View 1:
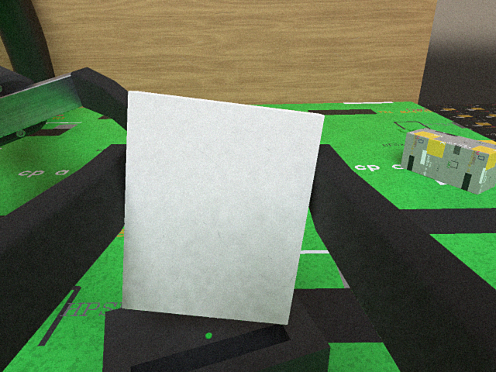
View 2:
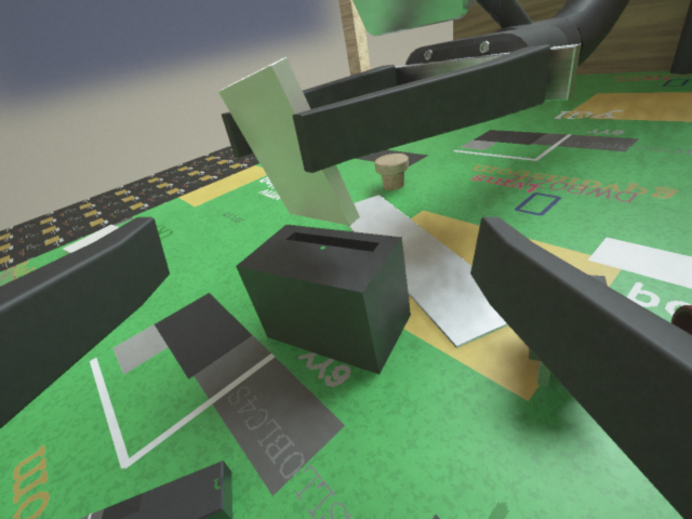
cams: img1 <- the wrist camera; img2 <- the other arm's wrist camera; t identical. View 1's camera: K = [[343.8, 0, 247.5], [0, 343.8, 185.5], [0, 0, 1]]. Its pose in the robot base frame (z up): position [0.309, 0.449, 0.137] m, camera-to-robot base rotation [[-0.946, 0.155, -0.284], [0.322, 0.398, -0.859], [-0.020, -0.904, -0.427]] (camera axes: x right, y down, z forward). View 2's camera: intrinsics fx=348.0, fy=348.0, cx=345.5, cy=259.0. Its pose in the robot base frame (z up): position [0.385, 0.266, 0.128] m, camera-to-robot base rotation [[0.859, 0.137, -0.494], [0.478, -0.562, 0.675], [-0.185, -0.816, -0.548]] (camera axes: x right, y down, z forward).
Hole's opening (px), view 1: (213,352)
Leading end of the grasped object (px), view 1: (206,310)
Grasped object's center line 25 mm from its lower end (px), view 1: (214,231)
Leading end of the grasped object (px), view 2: (321,215)
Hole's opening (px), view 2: (330,241)
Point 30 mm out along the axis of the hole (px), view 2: (315,180)
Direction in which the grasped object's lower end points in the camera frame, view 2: [0.40, 0.76, 0.52]
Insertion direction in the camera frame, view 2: [0.18, 0.82, 0.55]
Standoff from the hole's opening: 14.9 mm
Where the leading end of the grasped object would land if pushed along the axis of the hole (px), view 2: (328,244)
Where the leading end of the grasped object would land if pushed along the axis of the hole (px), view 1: (210,346)
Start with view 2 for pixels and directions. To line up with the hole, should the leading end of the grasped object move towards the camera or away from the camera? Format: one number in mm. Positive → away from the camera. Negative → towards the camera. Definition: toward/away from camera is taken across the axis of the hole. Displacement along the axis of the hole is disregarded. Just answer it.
+2.2
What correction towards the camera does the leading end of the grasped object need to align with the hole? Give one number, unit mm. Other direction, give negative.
-2.2
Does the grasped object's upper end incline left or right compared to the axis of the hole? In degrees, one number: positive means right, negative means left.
-12.7
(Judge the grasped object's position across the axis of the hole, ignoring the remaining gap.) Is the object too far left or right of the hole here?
left
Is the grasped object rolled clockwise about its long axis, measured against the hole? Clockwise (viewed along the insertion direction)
Yes
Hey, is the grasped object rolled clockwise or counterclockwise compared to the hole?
Clockwise
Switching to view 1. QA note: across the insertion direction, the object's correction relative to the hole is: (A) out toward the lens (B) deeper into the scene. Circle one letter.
A
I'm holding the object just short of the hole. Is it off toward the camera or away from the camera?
It's off away from the camera.
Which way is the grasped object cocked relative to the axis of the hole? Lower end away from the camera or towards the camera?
Towards
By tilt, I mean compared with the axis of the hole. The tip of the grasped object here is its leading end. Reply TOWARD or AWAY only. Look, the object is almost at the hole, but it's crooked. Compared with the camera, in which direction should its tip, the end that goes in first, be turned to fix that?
AWAY
